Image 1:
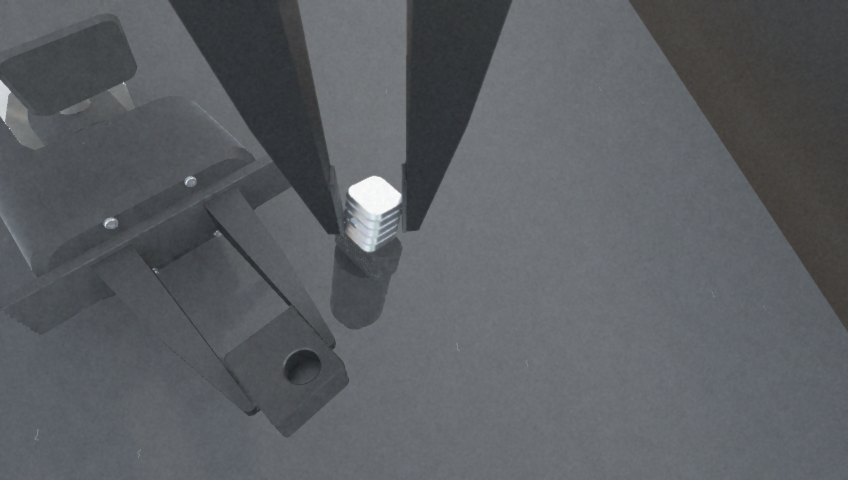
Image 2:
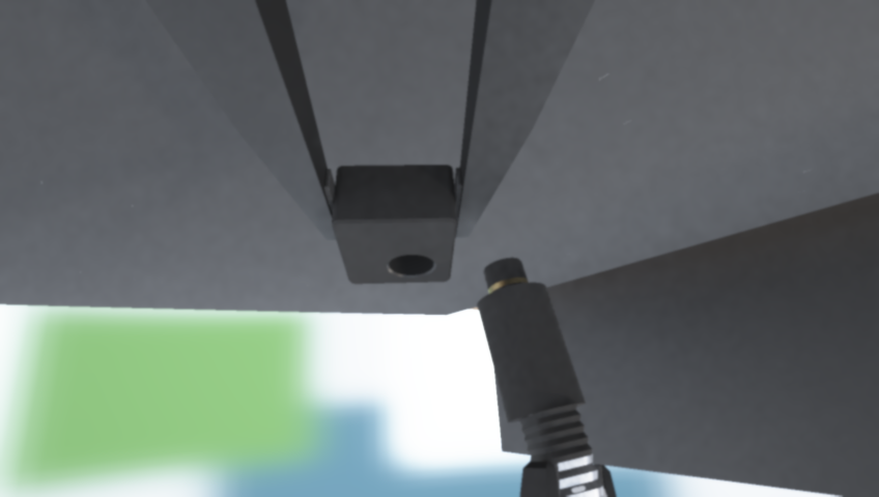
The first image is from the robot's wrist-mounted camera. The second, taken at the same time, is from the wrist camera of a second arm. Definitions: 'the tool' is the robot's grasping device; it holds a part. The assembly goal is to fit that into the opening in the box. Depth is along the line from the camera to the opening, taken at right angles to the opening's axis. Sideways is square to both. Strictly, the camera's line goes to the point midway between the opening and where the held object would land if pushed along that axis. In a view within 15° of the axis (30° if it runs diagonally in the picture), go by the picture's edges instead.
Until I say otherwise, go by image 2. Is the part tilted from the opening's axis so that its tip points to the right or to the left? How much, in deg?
left, 9 degrees
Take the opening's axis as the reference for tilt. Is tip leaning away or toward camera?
toward
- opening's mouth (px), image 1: (302, 365)
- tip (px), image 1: (354, 317)
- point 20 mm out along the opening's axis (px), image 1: (290, 342)
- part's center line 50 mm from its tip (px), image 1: (369, 229)
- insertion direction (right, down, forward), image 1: [-0.03, 0.60, 0.80]
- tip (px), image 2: (502, 266)
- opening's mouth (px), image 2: (411, 266)
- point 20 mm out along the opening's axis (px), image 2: (412, 336)
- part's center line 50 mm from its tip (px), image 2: (561, 462)
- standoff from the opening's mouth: 1.1 mm
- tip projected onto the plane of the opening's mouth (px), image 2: (501, 262)
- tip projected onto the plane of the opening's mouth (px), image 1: (354, 318)
